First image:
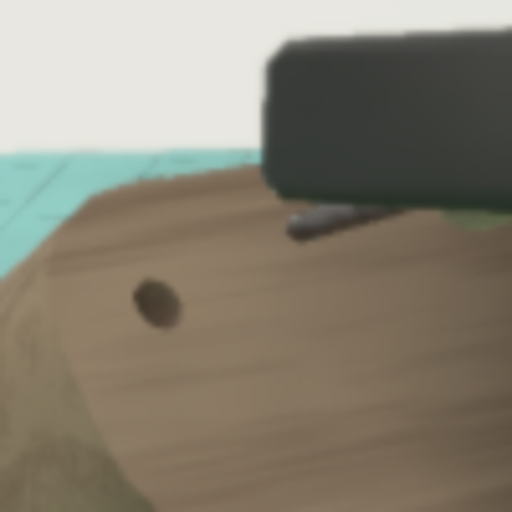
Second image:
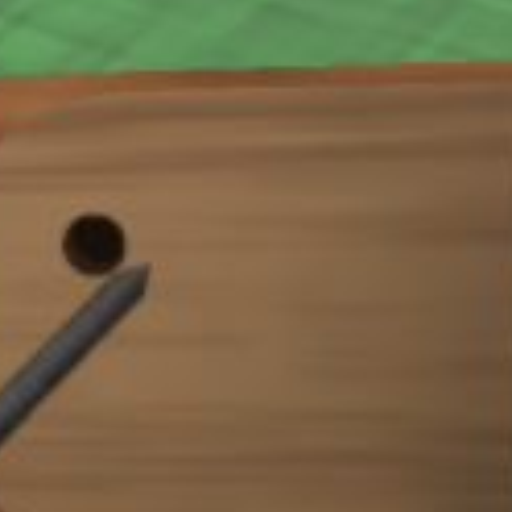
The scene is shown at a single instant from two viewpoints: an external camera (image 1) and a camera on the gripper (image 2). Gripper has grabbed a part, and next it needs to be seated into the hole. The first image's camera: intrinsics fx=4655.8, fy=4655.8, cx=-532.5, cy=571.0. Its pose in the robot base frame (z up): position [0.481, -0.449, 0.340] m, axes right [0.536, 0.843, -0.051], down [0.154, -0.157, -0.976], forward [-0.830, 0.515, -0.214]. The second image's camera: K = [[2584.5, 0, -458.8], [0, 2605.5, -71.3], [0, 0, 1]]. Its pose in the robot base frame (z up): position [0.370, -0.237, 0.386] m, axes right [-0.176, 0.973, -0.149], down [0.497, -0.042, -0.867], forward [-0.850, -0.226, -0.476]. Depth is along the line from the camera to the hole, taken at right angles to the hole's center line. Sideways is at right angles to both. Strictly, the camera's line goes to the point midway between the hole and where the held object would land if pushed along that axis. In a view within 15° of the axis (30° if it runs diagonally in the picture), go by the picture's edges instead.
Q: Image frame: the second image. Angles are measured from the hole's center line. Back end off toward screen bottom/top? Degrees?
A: Toward screen bottom, 19°

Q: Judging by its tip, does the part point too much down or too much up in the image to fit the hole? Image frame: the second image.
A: up

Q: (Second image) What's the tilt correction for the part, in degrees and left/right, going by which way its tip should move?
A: 21° left

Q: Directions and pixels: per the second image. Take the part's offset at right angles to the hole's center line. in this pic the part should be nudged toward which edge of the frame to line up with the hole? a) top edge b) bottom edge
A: a
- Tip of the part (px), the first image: (286, 232)
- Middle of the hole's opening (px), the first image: (158, 304)
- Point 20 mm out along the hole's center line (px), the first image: (320, 160)
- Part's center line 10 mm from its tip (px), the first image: (338, 216)
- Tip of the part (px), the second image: (147, 265)
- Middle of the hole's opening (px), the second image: (94, 245)
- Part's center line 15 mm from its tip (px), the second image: (46, 369)
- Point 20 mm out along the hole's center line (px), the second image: (86, 258)
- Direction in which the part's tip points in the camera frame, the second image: [0.55, -0.26, 0.79]
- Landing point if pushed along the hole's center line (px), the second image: (148, 258)
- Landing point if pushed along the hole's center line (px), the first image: (198, 308)

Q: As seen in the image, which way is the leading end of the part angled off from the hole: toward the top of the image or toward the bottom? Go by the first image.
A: top
